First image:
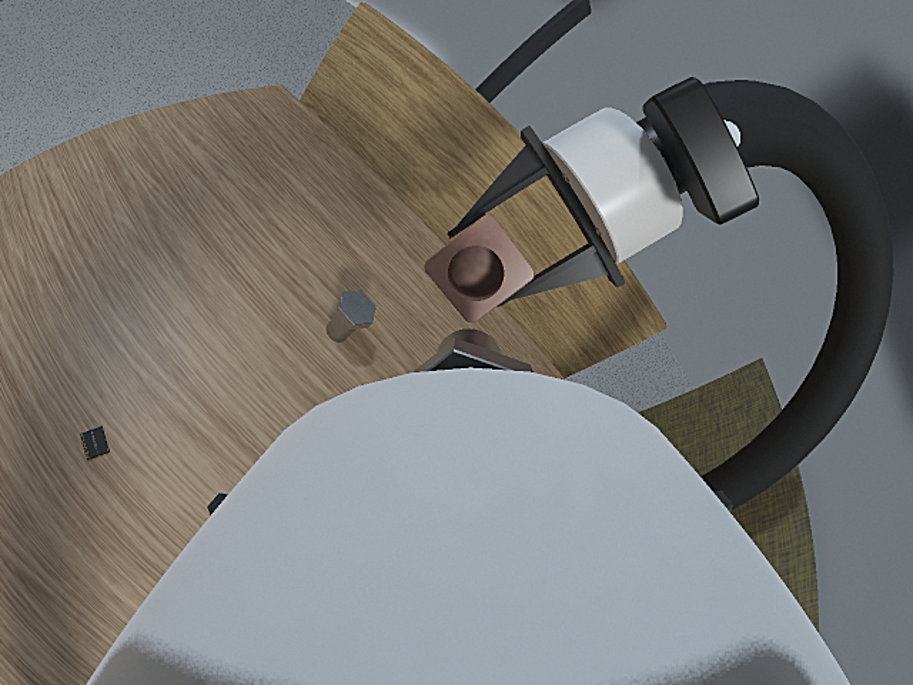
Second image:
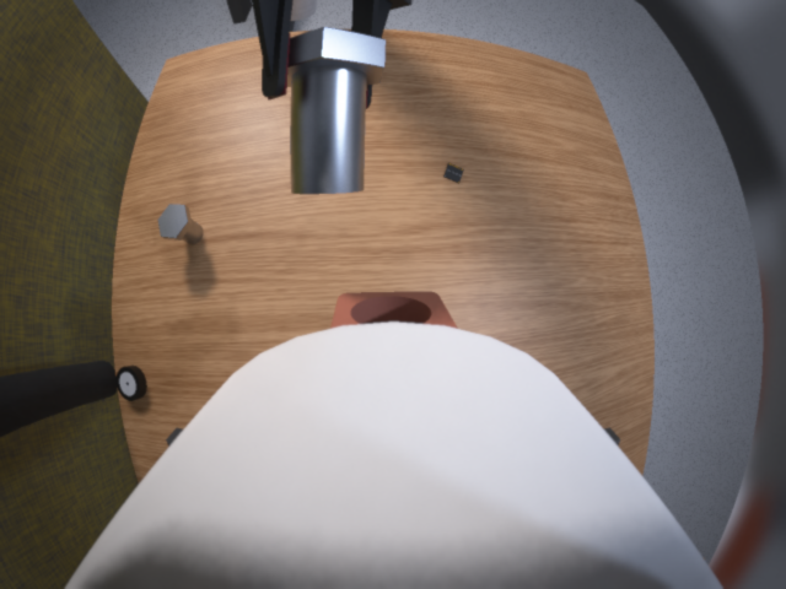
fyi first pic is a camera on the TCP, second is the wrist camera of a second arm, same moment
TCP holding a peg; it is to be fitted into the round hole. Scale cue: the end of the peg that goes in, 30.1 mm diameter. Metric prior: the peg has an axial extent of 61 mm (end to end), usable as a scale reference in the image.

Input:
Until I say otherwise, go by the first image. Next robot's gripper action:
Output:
Swing the peg's tail end 2.4° down in the image, pivoting on its tip. Shift the peg 2.4 mm right and 33.7 mm up in the image. Then push it straight in.
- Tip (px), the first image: [468, 361]
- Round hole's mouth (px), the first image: [476, 273]
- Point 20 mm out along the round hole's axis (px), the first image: [475, 278]
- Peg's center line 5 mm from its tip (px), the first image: [468, 365]
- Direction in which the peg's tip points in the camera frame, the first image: [0.03, -0.27, 0.96]
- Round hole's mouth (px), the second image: [391, 311]
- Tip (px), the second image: [327, 190]
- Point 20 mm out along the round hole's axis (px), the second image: [391, 259]
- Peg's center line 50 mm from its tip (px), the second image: [329, 73]
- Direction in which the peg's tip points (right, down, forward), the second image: [-0.03, 0.91, 0.41]
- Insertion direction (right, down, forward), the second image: [-0.01, 0.93, 0.37]
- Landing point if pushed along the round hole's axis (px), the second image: [332, 290]
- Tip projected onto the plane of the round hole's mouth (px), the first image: [470, 333]
